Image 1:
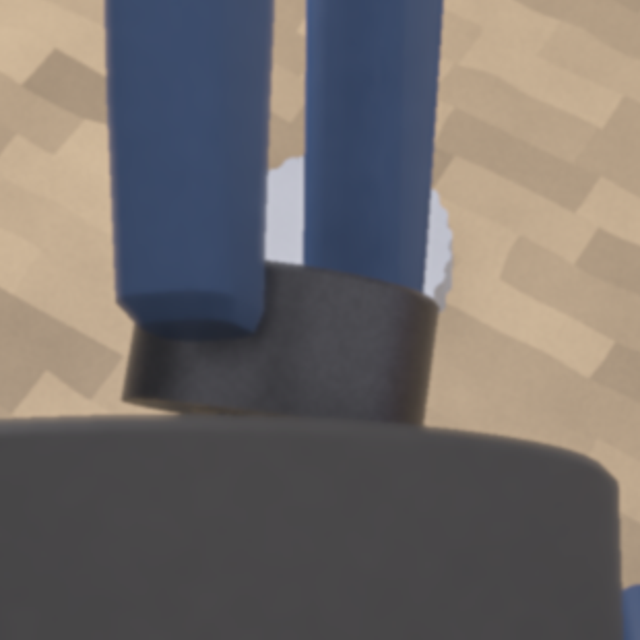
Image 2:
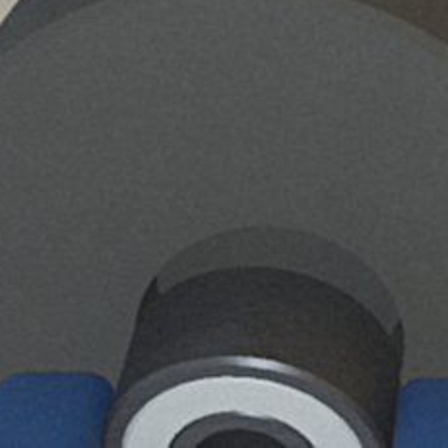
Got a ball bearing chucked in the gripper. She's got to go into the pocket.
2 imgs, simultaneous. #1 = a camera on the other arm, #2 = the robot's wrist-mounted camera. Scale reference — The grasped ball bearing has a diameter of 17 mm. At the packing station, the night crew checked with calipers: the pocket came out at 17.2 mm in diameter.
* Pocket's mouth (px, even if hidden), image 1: x=271, y=476
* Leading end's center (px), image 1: x=271, y=421
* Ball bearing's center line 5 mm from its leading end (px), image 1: x=285, y=332
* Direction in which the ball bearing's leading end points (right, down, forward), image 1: [-0.13, 0.96, -0.24]
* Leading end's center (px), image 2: x=264, y=371
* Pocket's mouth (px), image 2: x=269, y=343
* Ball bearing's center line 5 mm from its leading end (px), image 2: x=252, y=431
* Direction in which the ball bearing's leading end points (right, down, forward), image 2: [0.04, -0.50, 0.87]
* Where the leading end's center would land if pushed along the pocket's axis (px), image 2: x=270, y=342
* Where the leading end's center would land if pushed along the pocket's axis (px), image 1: x=270, y=476

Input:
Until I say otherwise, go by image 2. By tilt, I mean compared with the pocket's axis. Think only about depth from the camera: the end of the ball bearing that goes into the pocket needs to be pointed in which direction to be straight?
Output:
Away from the camera

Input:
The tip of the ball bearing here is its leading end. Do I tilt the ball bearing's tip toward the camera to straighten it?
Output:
No.

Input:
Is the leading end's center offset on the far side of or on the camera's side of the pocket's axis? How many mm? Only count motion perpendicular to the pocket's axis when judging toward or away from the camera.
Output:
0.1 mm to the camera's side
